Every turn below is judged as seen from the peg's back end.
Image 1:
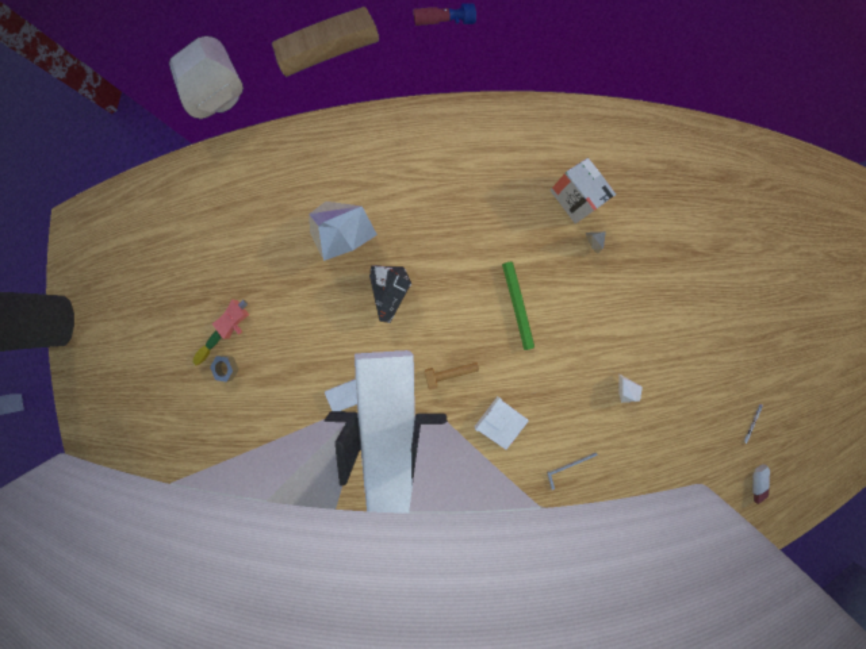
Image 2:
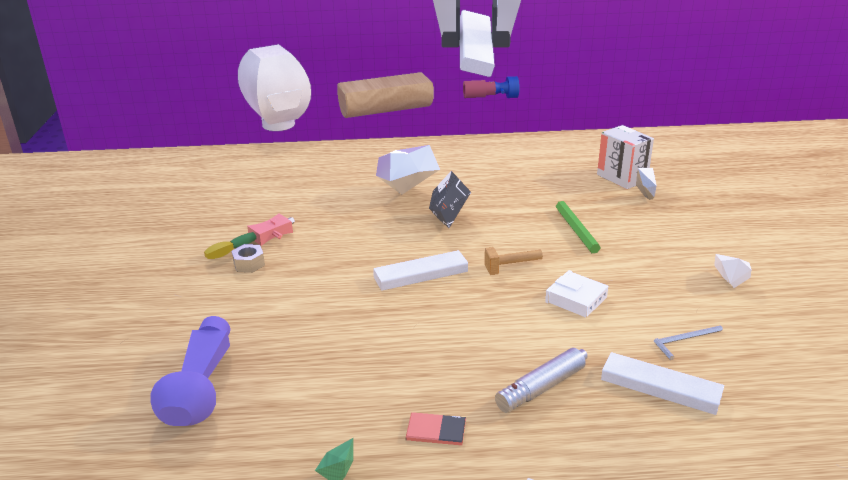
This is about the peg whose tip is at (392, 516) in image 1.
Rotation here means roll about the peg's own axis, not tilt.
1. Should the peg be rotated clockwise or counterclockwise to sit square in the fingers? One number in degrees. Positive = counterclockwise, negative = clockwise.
-15

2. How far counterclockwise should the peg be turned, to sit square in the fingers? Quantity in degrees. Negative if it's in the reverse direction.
-15
